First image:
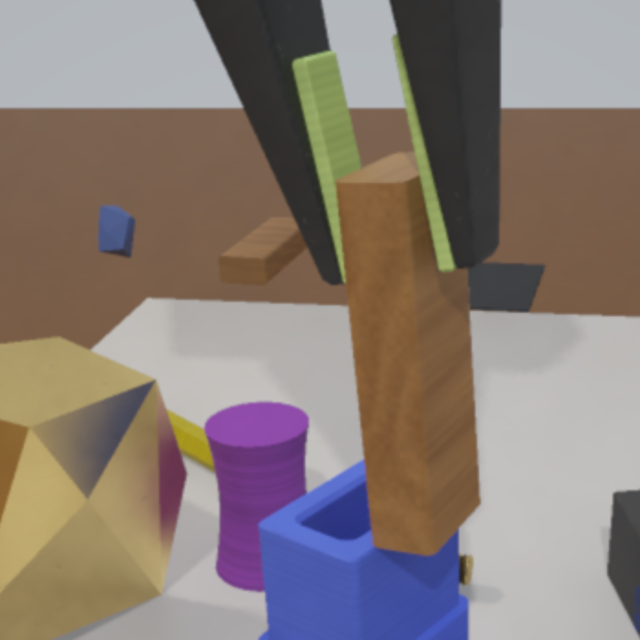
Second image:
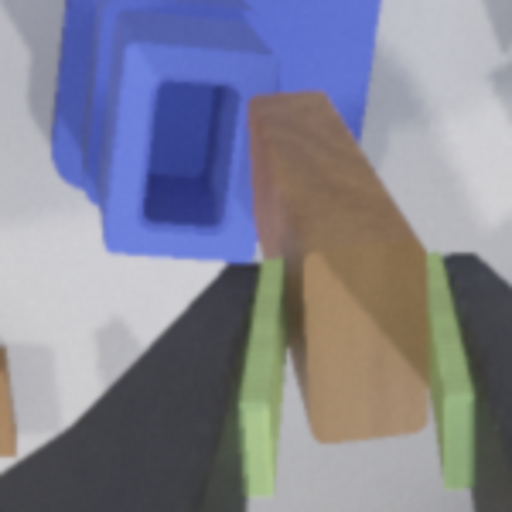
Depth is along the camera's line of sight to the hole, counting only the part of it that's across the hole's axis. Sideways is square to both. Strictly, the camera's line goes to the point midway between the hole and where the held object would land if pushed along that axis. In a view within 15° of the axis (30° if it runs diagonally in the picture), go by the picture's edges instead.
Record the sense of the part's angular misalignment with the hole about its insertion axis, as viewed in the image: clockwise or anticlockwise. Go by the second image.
anticlockwise
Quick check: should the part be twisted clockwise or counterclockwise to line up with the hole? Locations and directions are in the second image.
clockwise
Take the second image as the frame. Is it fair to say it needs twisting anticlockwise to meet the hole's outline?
No
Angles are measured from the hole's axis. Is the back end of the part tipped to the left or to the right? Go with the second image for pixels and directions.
left
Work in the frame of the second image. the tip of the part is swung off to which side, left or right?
right
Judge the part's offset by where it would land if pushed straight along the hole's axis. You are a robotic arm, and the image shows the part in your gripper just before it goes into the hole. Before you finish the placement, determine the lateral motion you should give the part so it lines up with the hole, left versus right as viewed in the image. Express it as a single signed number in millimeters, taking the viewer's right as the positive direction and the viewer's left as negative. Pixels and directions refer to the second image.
-12.2 mm
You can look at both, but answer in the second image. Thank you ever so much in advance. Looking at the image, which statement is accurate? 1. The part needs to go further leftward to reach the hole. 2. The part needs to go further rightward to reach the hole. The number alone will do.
1
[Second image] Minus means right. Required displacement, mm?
12.2 mm
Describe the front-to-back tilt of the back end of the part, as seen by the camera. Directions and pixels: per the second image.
Leaning toward the camera
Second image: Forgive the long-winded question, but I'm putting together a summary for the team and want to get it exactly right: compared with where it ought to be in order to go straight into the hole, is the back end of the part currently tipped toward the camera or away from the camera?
Toward
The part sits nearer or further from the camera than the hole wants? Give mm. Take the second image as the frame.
Further, 7.5 mm.
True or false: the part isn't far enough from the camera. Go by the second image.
False
